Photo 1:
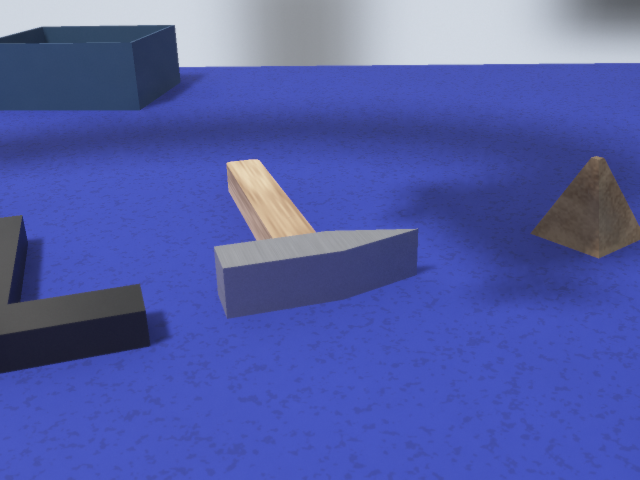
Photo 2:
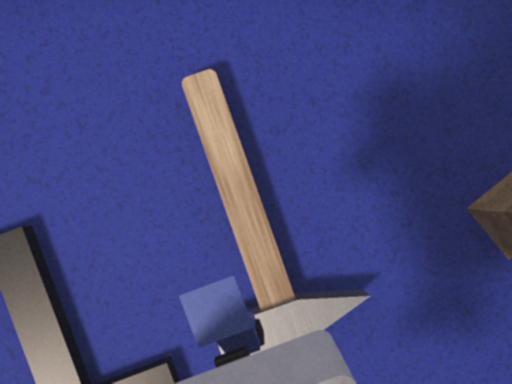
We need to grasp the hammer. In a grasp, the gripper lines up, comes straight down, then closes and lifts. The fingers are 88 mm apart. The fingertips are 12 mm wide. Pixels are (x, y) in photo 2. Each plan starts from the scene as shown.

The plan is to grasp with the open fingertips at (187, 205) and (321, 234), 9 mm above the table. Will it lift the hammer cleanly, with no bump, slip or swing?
No

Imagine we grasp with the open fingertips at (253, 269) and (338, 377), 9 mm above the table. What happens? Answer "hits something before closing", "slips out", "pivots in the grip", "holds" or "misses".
hits something before closing

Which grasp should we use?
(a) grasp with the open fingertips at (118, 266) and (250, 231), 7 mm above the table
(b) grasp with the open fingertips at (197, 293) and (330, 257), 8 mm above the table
(b)
